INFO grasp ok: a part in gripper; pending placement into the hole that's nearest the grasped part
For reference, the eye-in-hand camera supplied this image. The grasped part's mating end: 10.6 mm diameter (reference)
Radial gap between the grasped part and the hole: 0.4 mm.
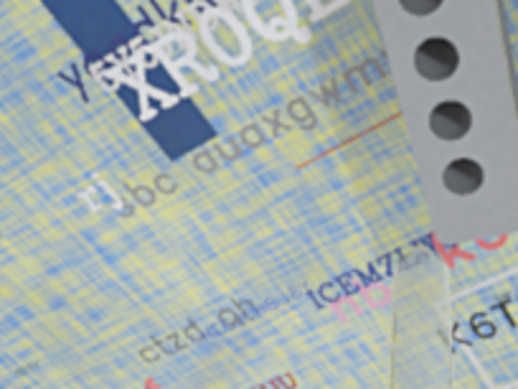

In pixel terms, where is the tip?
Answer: (421, 250)

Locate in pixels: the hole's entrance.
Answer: (436, 59)

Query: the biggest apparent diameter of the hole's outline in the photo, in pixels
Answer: 46

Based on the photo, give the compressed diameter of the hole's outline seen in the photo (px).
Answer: 45

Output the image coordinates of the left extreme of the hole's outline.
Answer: (413, 59)

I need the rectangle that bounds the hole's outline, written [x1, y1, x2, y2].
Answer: [413, 36, 459, 81]

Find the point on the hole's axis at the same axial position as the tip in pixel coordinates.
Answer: (440, 241)

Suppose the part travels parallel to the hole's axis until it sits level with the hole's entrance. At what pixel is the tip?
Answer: (421, 67)

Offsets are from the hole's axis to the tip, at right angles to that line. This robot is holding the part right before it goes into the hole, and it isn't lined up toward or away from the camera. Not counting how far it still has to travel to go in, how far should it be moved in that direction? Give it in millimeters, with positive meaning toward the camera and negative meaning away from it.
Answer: +2.1 mm

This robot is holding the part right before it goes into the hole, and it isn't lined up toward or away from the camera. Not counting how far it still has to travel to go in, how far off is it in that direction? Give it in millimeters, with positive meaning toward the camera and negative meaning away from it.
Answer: -2.1 mm

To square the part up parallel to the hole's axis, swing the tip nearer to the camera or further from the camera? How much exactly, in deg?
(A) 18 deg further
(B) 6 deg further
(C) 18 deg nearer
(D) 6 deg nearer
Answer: D
